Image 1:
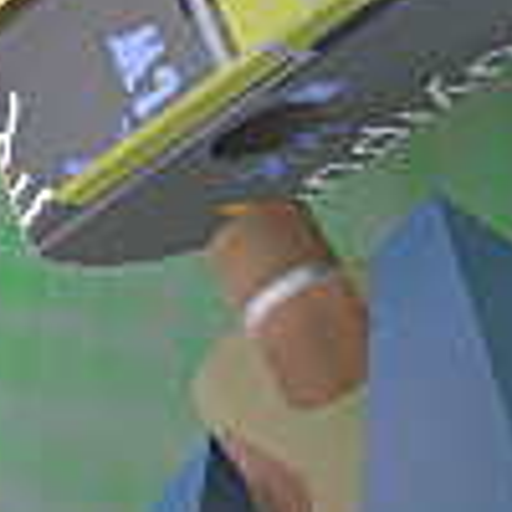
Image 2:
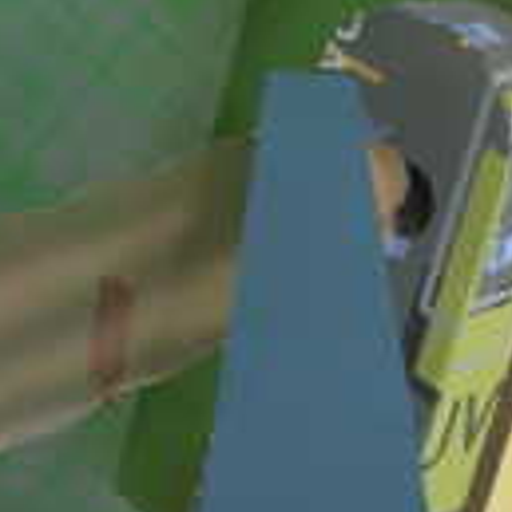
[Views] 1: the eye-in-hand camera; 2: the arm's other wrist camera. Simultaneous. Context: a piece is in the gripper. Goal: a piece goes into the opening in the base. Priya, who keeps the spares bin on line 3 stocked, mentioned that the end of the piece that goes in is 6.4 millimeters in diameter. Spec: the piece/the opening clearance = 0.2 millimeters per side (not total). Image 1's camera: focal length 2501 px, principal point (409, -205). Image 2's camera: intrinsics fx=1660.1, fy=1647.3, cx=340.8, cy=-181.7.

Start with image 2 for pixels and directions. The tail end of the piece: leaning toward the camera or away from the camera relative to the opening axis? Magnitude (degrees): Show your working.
If it were straight, the piece would be seen about 41° from end-on
It's seen about 46° from end-on
Its tail end leans 46 - 41 = 5° away from the camera, so its leading end points toward the camera
Answer: away, 5 degrees
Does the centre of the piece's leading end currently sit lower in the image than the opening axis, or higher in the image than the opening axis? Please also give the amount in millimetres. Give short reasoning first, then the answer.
Leading end at (381, 174), opening at (402, 198)
Gap along the axis ≈ 4.4 mm
Pushed straight in, it lands at (412, 167)
Its miss has a component of 28.2 px up in the image
Scale that way ≈ 11.44 px/mm
Offset = 28.2 / 11.44 = 2.5 mm
Answer: higher, 2.5 mm
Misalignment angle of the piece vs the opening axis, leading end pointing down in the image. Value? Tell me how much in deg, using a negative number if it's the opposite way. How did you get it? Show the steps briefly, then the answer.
Leading end at (381, 174)
30 mm back along its center line: (111, 286)
If it were straight, that would be at (121, 235)
The difference has a component of 48.0 px down in the image
At about 13.9 px/mm, that's 48.0 / 13.9 = 3.5 mm
Its tail end leans asin(3.5 / 30) = 7° that way, so its leading end points up in the image
Answer: -7
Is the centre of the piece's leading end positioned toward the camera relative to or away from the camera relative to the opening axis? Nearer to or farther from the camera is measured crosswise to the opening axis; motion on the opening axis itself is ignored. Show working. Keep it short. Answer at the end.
Image 2: leading end at (381, 174), opening at (402, 198)
Image 1: leading end at (255, 228), opening at (267, 131)
Let g be the gap along the axis, d the offset away from image 2's camera, and s the offset downward in image 2
s ≈ -2.5 mm
In image 2 it looks 1.2 mm out along the axis: 0.64 g + 0.77 d + 0.01 s = 1.2
In image 1 it looks 4.7 mm out along the axis: 0.95 g + 0.1 d - 0.31 s = 4.7
Solving: g = 4.3 mm, d = -2.0 mm
Answer: toward
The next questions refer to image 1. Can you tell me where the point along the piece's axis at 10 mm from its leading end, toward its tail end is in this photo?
(340, 377)
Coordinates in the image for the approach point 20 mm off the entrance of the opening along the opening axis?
(405, 459)
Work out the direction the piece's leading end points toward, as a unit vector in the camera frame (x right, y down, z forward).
[-0.49, -0.73, 0.47]
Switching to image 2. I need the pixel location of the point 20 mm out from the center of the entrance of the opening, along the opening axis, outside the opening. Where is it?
(246, 238)
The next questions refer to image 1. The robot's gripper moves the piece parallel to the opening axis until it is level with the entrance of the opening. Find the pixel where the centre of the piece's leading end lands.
(227, 159)
